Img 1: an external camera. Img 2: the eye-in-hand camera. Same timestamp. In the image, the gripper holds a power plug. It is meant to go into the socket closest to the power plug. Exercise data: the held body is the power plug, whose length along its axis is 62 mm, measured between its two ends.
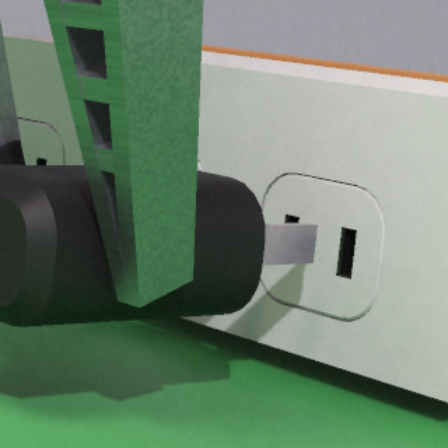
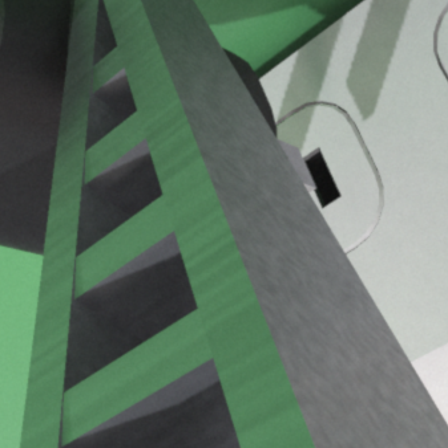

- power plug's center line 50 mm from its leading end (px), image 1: (43, 242)
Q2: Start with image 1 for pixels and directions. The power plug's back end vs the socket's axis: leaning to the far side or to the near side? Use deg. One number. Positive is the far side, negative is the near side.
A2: 0
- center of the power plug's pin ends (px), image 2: (266, 196)
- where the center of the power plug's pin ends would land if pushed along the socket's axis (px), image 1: (313, 235)
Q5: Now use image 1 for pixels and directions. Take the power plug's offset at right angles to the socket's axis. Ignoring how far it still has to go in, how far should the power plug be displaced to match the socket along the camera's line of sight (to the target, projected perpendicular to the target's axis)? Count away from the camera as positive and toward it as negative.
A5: -1 mm
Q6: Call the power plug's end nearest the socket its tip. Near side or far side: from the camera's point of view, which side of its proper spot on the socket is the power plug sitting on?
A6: Far side
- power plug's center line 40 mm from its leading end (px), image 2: (46, 119)
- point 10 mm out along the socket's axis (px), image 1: (274, 247)
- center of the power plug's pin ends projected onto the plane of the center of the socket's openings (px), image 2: (294, 206)
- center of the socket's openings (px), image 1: (317, 245)
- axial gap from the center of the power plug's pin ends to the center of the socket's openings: 7 mm
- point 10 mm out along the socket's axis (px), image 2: (240, 186)
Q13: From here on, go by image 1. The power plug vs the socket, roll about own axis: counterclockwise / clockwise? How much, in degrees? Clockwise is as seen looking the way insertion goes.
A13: 0 degrees
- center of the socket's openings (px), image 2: (284, 201)
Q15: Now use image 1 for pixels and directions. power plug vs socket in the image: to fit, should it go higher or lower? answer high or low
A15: low
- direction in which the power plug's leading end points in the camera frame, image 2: [0.71, 0.26, 0.66]
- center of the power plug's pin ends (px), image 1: (285, 236)
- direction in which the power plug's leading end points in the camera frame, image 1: [0.82, -0.01, 0.57]
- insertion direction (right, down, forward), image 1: [0.82, -0.01, 0.57]
